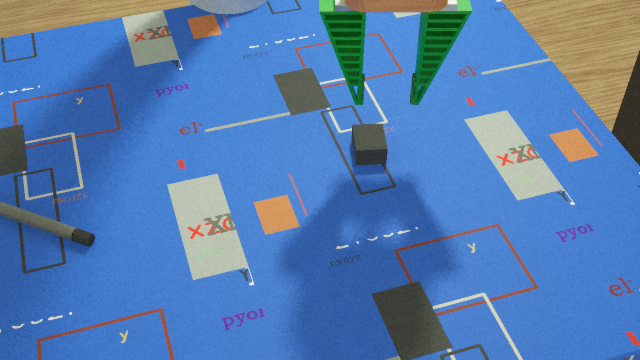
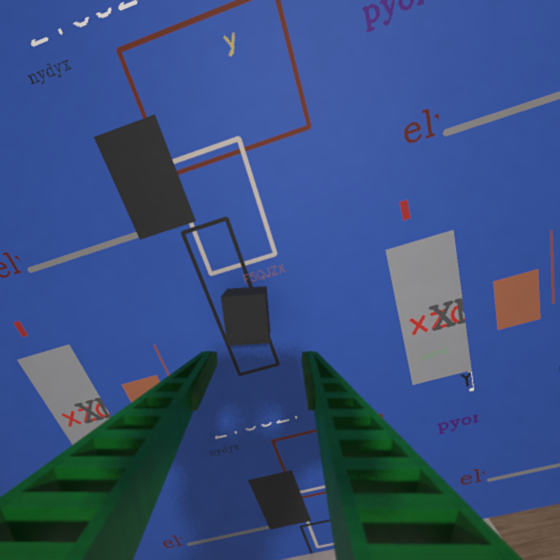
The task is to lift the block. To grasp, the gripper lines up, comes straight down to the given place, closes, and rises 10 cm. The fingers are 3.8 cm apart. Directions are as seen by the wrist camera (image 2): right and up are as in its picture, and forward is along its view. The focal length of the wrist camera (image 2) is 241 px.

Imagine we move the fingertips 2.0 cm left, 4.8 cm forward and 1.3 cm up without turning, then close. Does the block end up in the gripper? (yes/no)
no

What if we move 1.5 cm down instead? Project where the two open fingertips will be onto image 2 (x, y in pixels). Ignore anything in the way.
[217, 390] and [301, 390]

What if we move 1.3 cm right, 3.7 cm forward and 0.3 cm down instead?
[254, 342] and [316, 342]

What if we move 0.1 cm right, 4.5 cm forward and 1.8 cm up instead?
[237, 306] and [297, 306]
